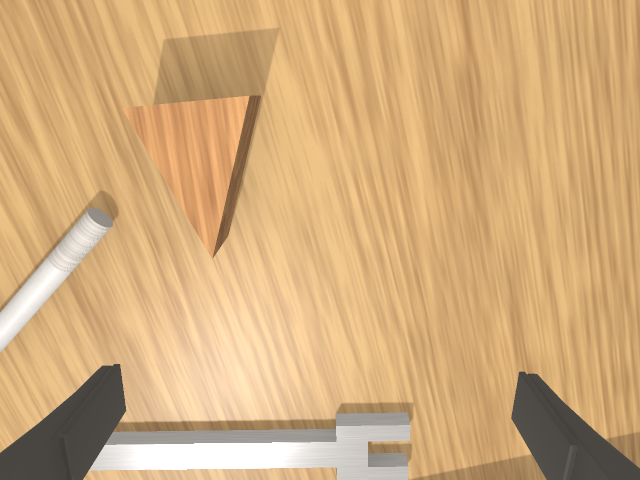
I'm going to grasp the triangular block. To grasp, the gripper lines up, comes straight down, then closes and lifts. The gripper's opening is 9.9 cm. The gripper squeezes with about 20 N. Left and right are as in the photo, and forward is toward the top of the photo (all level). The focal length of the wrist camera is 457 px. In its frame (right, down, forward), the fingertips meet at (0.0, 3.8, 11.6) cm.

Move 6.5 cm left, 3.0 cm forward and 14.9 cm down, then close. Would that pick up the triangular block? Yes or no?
Yes

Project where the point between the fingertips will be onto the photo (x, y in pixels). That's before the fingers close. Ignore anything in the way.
(202, 175)

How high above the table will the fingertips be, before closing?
2.1 cm
